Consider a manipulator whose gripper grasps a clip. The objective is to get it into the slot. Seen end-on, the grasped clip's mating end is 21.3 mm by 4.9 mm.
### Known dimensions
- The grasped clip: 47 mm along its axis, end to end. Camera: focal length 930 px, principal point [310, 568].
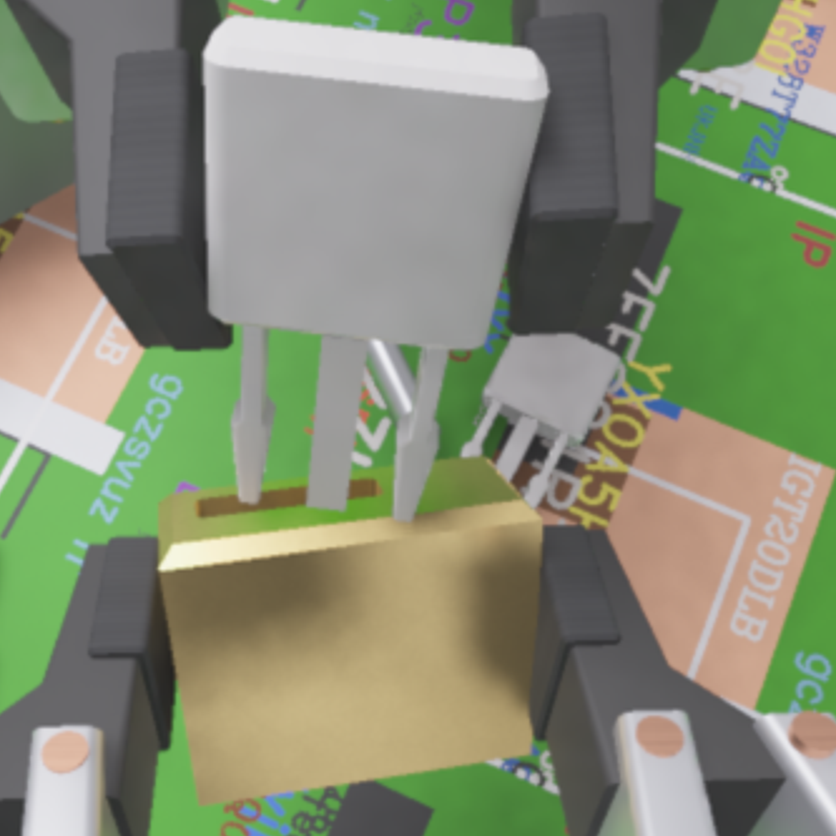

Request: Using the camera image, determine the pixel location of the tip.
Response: [327, 496]
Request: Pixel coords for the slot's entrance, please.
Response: [288, 497]
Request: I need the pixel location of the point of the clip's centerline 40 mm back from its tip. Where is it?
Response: [368, 137]
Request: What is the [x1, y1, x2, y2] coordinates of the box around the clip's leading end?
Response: [238, 471, 413, 522]
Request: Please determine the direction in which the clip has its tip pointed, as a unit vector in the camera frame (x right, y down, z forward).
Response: [-0.07, 0.65, 0.75]
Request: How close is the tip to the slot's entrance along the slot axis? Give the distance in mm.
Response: 2.6 mm
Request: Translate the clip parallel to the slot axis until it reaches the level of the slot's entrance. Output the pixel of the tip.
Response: [328, 517]
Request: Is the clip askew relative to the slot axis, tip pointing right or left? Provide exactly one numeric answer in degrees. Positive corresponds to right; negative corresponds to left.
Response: -7
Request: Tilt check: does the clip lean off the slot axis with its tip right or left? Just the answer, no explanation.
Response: left
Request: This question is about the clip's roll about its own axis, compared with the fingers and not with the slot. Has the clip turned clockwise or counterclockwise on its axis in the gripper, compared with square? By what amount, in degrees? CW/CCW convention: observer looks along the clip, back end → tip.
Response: clockwise, 2°
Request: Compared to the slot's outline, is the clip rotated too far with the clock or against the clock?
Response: with
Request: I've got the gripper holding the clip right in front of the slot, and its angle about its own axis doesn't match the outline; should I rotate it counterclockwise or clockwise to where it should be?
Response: Rotate it 14° counterclockwise.
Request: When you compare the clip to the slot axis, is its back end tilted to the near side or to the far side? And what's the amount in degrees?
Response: near side, 21°
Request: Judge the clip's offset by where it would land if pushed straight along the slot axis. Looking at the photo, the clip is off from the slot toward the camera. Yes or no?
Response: Yes
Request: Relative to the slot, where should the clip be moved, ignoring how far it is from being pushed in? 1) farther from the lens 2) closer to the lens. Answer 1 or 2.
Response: 1
